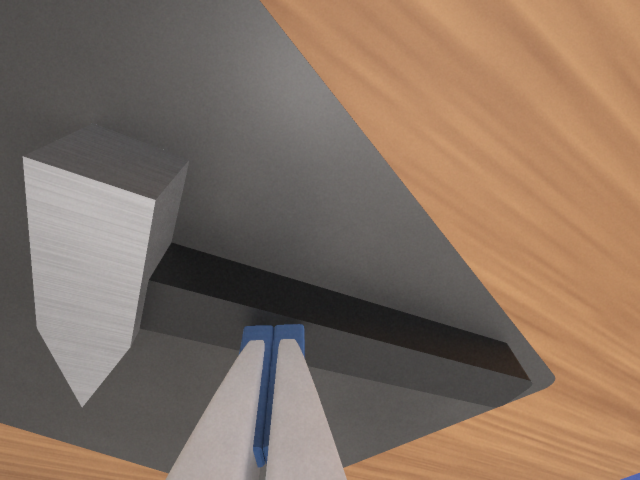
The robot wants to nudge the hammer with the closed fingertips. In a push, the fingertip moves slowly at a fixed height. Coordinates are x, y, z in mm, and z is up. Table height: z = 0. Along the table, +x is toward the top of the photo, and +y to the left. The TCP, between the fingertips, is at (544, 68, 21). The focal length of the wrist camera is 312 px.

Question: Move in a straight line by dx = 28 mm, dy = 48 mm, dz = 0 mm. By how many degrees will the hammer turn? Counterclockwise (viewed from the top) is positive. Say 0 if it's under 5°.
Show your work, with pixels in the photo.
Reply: The push goes from (275, 334) to (88, 272).
In the photo, it goes mostly left.
The center of mass is at (139, 280). Projected to the push's height, it's at (126, 300).
The push's line passes above the center of mass.
Pushing left, above the center of mass, turns it counterclockwise.
Answer: 22

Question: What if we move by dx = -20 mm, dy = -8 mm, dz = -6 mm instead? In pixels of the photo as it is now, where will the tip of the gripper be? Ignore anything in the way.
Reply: (301, 353)
